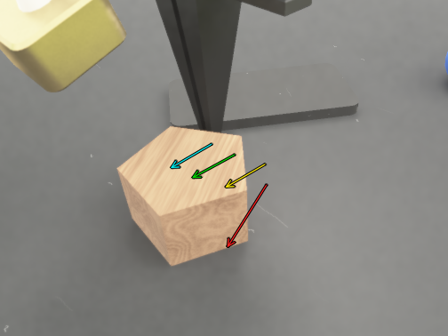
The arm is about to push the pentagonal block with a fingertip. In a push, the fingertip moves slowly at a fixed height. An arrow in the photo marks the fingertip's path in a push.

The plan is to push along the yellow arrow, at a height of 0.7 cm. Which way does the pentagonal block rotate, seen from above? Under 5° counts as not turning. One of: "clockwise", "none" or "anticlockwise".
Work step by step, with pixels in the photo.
The push goes from (264, 164) to (226, 186).
In the photo, it goes mostly left.
The center of mass is at (191, 190). Projected to the push's height, it's at (193, 206).
The push's line passes through the center of mass.
Pushing left, through the center of mass, slides it with almost no turn.
Answer: none
